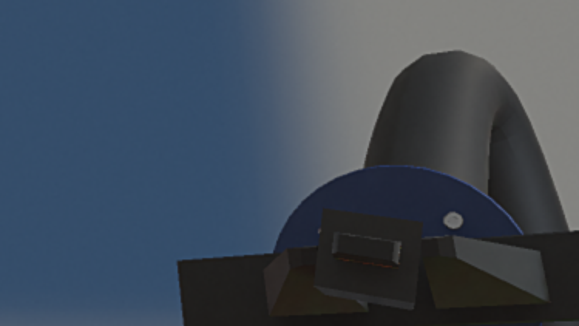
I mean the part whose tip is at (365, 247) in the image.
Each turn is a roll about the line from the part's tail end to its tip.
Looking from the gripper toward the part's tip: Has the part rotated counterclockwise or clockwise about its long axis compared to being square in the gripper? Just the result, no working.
Counterclockwise

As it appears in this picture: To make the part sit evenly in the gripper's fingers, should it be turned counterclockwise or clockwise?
Counterclockwise

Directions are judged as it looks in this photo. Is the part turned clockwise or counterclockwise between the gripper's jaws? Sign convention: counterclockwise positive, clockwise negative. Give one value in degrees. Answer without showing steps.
-14

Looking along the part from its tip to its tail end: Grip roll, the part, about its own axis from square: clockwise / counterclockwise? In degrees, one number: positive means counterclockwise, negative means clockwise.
-14
